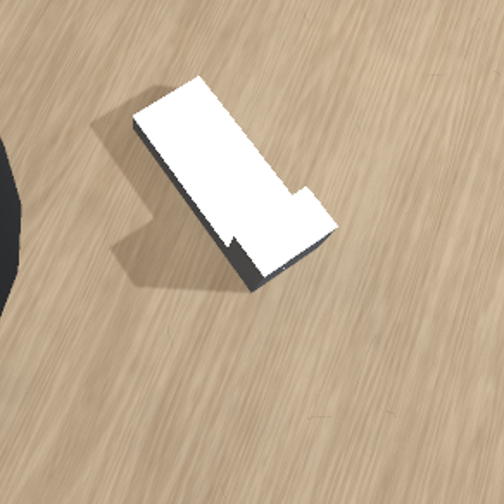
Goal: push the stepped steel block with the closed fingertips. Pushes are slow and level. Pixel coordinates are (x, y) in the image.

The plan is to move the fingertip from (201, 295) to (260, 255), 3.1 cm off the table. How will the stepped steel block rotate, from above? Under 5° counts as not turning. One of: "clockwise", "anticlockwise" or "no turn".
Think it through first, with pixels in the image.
In the image, it goes mostly right.
The center of mass is at (237, 193). Projected to the push's height, it's at (243, 180).
The push's line passes below the center of mass.
Pushing right, below the center of mass, turns it counterclockwise.
Answer: anticlockwise
